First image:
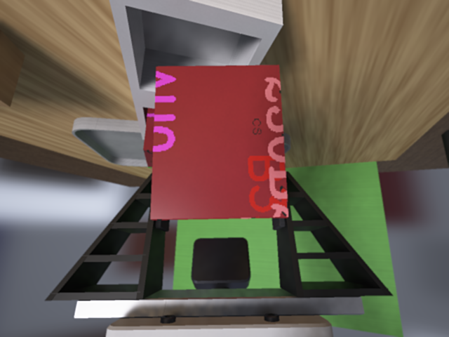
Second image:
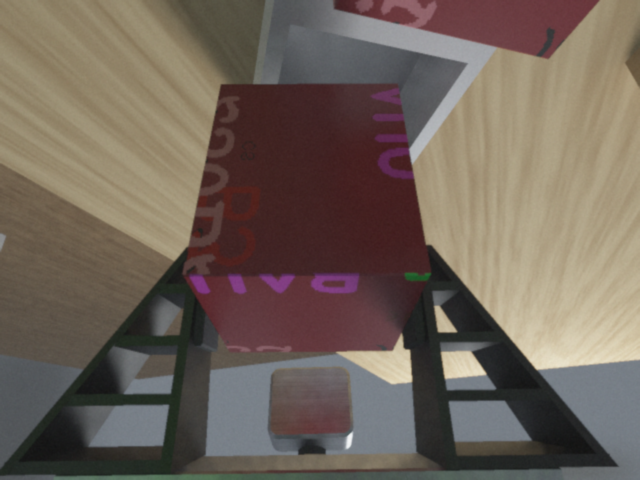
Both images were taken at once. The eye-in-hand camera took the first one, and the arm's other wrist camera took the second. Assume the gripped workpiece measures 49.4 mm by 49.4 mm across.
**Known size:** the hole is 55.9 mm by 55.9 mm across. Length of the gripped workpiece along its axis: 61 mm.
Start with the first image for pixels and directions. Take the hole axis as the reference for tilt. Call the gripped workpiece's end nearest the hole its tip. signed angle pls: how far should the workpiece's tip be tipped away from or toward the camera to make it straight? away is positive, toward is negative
+4.8°
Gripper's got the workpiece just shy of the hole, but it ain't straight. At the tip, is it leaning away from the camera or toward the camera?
Toward
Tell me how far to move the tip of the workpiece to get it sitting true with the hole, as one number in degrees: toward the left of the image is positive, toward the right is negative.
-2.6°
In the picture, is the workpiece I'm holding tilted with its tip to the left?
Yes
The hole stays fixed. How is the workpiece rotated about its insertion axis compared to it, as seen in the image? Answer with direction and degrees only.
counterclockwise 14.7 degrees
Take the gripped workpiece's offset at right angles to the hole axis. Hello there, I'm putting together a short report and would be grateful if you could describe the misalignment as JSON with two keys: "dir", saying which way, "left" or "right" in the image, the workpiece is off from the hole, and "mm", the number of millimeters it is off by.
{"dir": "right", "mm": 15.3}
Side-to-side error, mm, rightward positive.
15.3 mm
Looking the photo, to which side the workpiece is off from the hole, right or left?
Right
